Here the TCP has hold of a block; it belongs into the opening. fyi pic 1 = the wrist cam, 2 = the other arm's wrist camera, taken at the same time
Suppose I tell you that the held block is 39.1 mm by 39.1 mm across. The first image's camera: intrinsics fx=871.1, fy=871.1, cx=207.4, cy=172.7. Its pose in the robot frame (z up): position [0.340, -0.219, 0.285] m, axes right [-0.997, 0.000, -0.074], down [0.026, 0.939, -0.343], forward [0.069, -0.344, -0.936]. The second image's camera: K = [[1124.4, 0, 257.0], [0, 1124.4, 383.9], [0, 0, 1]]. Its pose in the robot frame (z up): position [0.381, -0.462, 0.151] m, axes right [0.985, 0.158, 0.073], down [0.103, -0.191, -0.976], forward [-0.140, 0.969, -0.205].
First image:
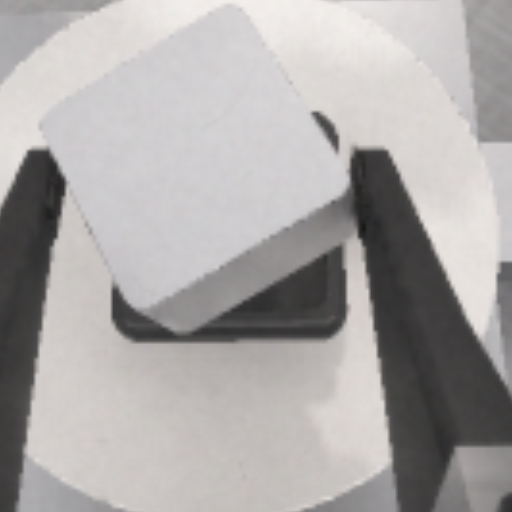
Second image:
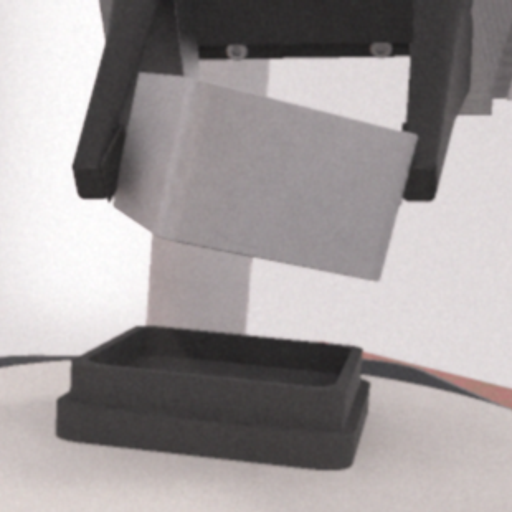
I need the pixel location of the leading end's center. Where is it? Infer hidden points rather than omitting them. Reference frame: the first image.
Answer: (219, 194)

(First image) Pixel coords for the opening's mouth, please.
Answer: (226, 213)

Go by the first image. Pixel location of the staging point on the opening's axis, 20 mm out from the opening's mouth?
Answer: (220, 180)

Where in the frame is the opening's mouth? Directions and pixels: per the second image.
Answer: (228, 353)

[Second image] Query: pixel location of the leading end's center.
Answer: (239, 242)

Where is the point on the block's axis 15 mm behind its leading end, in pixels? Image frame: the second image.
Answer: (260, 155)

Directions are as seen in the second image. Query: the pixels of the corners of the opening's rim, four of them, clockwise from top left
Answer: (80, 362), (145, 326), (353, 346), (333, 388)

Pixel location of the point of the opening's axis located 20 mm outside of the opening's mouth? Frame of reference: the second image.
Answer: (236, 238)

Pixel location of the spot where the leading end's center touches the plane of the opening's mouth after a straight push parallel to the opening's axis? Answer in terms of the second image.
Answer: (232, 351)

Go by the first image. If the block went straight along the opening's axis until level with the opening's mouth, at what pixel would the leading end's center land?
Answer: (225, 224)

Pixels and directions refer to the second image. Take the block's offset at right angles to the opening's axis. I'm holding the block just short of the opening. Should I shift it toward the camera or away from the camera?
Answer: I should shift it toward the camera.

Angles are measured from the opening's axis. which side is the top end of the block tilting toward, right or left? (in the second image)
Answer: right

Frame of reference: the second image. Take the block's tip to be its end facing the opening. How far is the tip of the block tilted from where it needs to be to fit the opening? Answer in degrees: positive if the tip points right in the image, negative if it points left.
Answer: -9°

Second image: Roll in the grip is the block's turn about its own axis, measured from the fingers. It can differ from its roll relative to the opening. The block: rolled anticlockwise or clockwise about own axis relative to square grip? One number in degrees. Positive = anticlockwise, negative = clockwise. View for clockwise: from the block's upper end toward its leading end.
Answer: 28

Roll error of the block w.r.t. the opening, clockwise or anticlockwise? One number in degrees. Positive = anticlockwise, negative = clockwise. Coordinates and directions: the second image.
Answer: 28

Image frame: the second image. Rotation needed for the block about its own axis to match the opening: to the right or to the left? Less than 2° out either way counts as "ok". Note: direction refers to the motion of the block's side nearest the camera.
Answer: left
